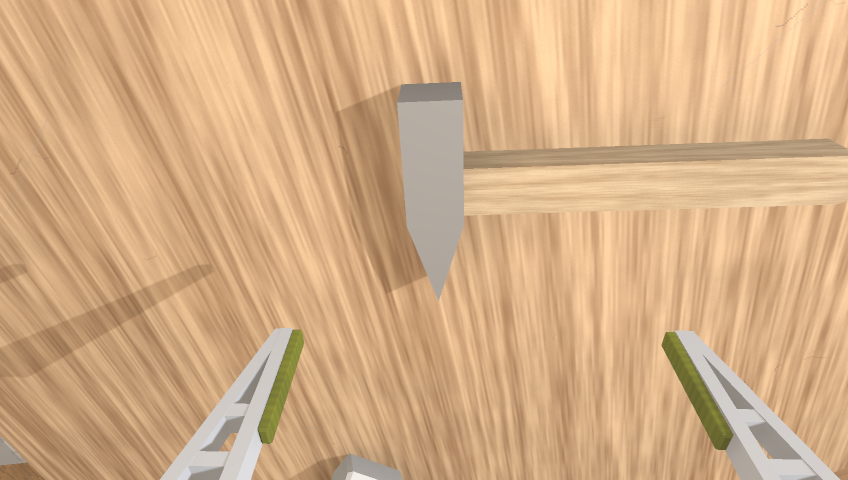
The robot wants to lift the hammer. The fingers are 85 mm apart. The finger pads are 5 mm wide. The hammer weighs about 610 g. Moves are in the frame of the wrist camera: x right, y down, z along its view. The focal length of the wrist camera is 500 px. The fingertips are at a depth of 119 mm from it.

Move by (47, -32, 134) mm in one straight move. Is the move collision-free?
No.
